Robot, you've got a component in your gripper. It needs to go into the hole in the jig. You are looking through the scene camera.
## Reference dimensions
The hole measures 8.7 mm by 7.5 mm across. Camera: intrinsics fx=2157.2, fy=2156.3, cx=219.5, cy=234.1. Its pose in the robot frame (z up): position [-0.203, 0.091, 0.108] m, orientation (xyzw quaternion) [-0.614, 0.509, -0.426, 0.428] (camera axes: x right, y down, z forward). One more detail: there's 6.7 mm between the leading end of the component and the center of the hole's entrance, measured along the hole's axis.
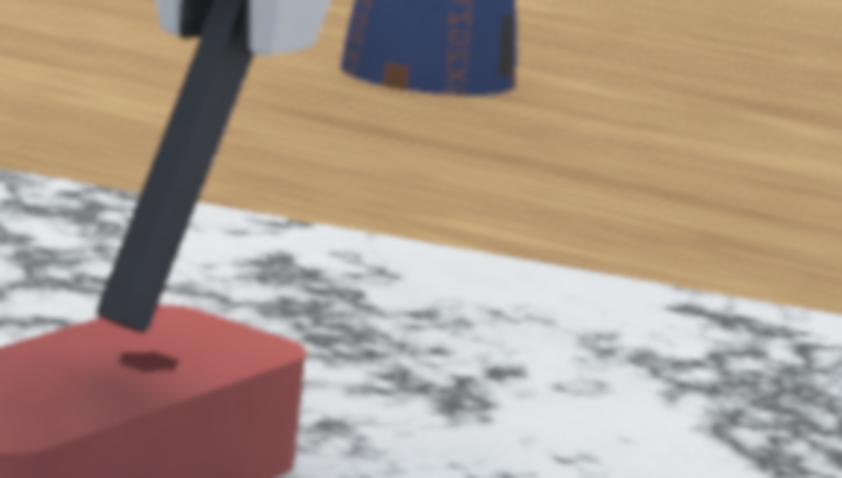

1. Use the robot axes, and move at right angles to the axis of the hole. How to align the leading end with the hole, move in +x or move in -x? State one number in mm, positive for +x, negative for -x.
7
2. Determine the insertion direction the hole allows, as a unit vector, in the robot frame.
[0.00, 0.00, -1.00]
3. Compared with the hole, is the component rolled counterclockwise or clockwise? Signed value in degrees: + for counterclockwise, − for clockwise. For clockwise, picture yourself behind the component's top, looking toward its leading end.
1
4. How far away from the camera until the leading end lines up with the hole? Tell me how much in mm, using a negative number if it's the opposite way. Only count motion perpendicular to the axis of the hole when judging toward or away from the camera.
6
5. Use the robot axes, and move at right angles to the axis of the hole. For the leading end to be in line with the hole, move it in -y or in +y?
-y
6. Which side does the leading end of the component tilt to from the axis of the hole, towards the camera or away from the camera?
towards
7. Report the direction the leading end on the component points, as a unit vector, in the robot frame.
[-0.26, 0.25, -0.93]
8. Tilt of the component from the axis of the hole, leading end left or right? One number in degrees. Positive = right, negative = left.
-16
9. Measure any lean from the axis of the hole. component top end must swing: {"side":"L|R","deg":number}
{"side":"L","deg":16}
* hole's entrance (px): [148, 361]
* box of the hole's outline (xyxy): [116, 351, 179, 372]
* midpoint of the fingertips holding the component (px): [236, 42]
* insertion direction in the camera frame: [-0.09, 0.96, 0.27]
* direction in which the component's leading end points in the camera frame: [-0.36, 0.93, 0.02]
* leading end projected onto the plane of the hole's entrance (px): [116, 375]
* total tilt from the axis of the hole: 21°
